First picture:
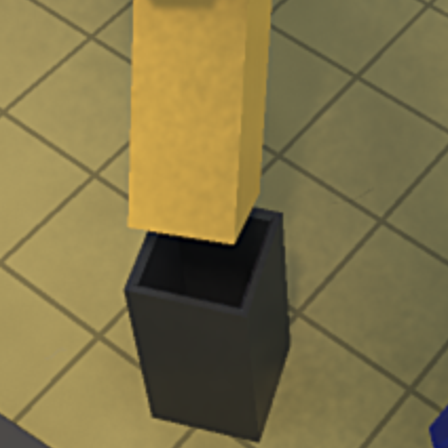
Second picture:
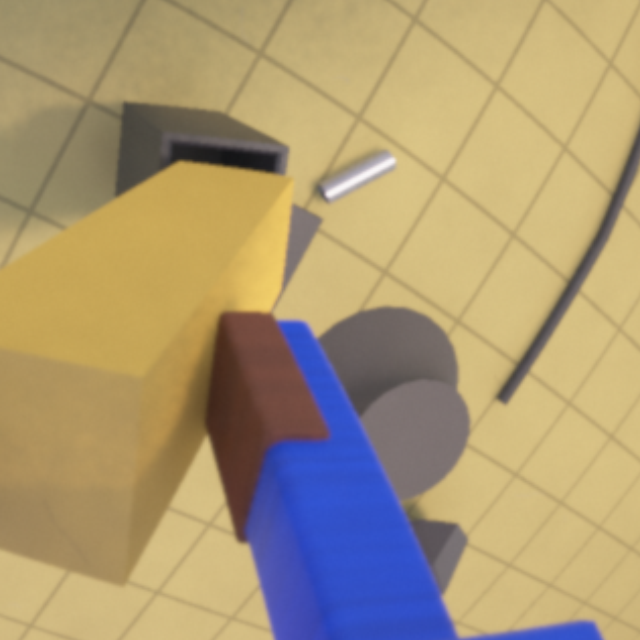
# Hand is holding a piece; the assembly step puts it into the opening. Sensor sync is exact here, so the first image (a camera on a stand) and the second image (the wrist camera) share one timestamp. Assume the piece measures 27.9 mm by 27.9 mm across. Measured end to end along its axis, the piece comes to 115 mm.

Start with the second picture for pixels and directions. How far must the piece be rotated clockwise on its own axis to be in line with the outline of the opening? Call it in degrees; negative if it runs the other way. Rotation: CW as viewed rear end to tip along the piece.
3
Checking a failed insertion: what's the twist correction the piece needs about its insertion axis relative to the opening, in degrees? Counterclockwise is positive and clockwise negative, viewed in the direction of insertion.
-3°
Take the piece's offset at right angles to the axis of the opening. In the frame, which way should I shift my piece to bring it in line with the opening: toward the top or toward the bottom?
top
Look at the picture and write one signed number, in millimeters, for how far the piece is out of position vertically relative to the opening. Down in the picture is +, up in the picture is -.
+1.5 mm
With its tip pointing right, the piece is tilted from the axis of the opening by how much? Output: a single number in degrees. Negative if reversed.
27
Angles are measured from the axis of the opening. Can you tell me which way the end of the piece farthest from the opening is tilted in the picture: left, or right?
Left
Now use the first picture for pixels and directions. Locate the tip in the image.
(195,209)
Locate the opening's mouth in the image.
(204,250)
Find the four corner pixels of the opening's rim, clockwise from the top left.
(171,197), (269,218), (239,305), (137,283)
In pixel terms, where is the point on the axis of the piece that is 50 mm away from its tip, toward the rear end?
(203,36)
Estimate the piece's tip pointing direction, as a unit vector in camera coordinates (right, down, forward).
[-0.09, 0.91, 0.40]
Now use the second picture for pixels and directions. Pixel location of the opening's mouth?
(219,202)
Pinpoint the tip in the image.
(231,224)
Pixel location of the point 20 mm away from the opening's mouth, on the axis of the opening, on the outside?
(240,222)
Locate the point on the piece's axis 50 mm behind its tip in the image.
(175,287)
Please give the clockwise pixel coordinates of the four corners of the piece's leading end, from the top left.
(179,161), (294,177), (281,289), (172,269)
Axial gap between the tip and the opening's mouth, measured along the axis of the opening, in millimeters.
17.3 mm
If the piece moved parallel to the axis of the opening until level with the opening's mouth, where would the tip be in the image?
(214,207)
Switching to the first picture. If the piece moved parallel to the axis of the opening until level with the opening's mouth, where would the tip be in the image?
(200,245)
